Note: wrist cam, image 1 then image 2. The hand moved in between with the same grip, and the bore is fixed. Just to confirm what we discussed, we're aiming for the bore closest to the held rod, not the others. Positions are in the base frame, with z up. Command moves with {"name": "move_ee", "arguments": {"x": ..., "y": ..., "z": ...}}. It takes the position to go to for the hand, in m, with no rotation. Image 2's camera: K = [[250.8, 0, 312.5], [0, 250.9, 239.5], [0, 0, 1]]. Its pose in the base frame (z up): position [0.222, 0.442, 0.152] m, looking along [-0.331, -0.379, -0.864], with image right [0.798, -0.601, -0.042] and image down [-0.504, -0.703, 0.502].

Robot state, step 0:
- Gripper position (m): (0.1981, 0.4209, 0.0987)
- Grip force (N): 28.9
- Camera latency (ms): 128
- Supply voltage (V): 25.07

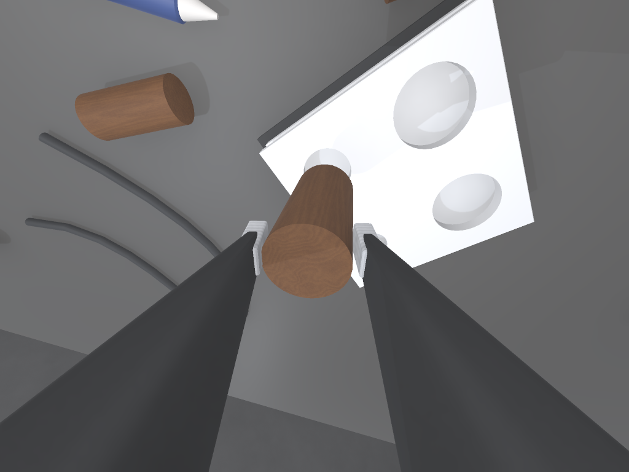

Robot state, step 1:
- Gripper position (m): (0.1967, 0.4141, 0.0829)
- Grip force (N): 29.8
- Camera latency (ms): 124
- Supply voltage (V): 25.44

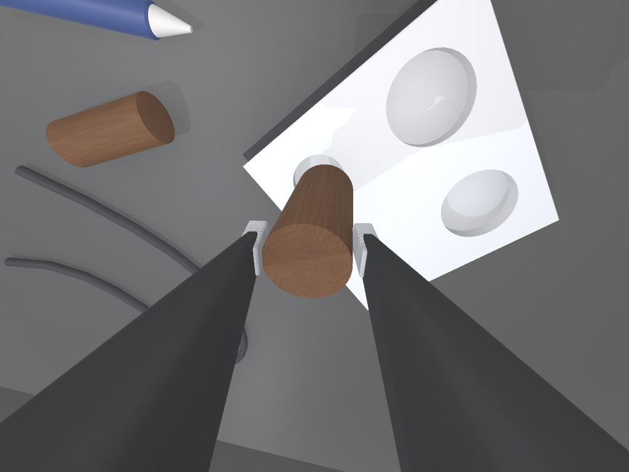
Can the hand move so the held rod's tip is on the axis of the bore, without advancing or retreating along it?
{"name": "move_ee", "arguments": {"x": 0.1946, "y": 0.4160, "z": 0.0829}}
